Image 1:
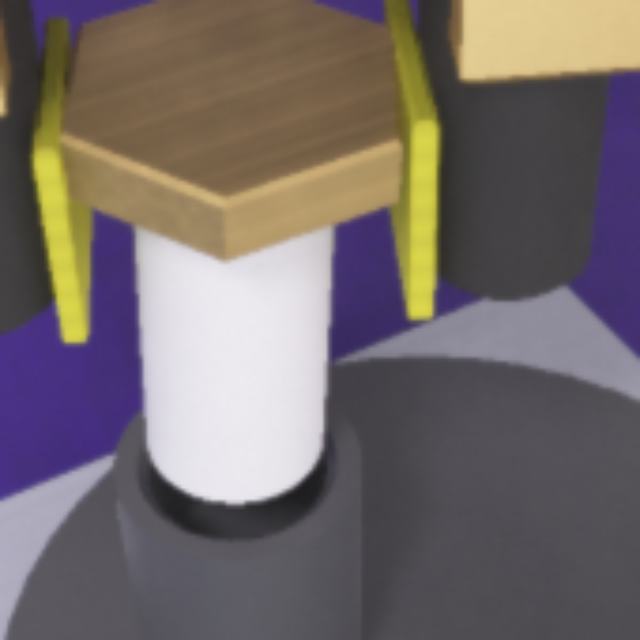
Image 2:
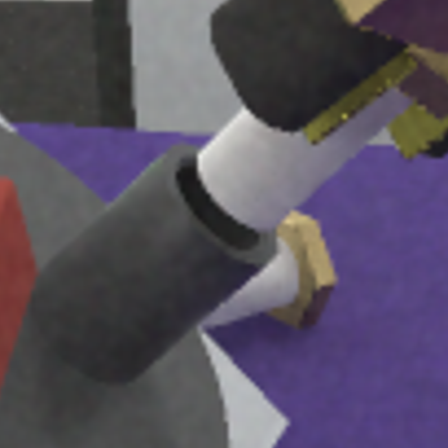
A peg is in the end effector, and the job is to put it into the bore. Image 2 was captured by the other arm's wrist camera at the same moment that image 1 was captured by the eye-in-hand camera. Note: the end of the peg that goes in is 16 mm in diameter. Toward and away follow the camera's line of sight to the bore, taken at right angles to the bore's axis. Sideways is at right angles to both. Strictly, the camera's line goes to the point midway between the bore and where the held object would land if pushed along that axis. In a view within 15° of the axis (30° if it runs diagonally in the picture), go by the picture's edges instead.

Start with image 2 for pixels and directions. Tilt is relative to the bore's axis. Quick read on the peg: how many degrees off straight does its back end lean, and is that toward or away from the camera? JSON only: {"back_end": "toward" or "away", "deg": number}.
{"back_end": "toward", "deg": 3}
